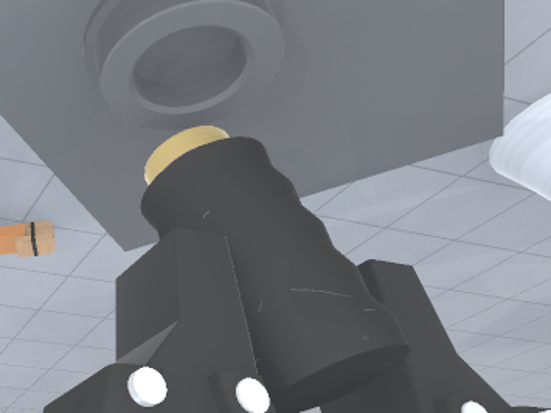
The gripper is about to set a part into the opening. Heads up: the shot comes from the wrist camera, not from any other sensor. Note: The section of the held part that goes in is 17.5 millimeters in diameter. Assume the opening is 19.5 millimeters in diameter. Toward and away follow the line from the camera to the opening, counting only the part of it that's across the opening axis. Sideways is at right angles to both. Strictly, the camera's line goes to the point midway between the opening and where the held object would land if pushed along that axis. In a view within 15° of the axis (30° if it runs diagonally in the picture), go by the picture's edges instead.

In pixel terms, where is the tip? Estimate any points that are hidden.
(184, 156)
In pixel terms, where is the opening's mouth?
(190, 72)
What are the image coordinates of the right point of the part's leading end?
(224, 136)
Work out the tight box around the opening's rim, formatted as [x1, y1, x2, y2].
[134, 29, 248, 110]
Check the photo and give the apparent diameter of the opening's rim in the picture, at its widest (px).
118 px
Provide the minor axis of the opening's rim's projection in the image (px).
75 px
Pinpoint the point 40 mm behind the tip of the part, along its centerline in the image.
(305, 338)
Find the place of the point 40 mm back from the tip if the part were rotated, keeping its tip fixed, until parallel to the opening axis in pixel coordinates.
(238, 352)
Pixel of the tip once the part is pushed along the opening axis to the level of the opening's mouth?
(180, 141)
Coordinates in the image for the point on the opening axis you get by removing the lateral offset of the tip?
(195, 88)
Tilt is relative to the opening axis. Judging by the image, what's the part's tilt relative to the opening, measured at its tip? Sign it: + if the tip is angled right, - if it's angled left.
-15°
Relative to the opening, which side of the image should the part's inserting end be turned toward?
Right
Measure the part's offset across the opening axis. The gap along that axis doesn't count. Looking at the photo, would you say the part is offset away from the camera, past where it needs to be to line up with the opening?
Yes
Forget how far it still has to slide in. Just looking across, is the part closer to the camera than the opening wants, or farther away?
farther away
